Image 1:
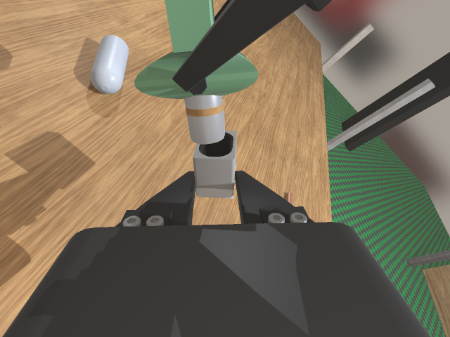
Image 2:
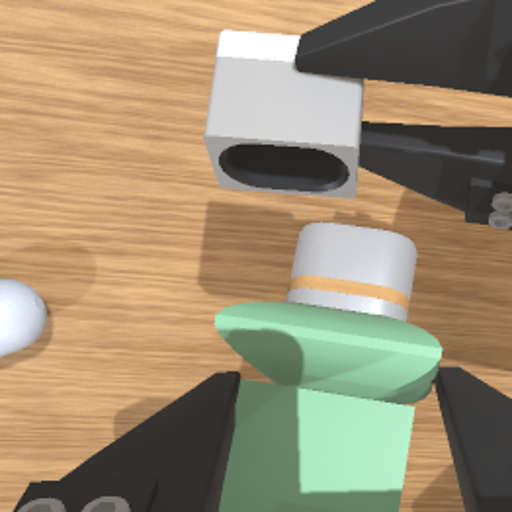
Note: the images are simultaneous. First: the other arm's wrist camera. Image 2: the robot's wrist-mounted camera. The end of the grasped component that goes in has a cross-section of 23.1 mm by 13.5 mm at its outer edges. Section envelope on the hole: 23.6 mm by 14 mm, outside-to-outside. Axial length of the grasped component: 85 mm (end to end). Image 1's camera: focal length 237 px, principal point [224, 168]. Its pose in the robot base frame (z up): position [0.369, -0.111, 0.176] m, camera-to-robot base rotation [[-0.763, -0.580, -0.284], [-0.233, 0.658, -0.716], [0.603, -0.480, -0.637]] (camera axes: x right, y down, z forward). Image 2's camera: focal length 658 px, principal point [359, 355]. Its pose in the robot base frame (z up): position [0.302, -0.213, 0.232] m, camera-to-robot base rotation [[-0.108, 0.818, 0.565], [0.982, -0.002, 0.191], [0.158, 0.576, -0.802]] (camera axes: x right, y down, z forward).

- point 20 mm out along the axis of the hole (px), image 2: [273, 263]
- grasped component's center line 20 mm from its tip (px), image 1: [202, 82]
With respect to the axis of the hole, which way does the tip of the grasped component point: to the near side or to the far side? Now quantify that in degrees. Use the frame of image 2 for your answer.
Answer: near side, 5.5 deg
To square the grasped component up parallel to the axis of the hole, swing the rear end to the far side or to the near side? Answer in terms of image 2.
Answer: near side
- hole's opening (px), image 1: [216, 143]
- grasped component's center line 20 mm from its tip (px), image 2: [340, 339]
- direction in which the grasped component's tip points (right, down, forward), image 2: [0.17, -0.97, 0.19]
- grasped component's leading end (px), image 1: [208, 133]
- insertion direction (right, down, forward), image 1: [0.00, 0.82, 0.58]
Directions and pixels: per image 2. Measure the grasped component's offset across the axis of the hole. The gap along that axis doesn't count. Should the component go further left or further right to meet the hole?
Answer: left
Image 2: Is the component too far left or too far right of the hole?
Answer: right
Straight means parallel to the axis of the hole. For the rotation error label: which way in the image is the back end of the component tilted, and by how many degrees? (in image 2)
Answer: Left, 5.2°
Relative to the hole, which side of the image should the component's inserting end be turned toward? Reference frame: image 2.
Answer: Left
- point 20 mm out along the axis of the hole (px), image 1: [215, 103]
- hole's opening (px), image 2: [284, 169]
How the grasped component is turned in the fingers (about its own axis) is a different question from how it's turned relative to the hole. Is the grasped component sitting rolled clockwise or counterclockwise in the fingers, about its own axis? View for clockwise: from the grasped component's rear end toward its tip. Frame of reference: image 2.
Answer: counterclockwise
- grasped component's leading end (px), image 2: [358, 239]
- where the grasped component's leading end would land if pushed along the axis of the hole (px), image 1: [209, 160]
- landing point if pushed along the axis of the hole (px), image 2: [363, 178]
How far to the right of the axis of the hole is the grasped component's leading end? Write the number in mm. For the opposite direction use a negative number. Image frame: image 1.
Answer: -3
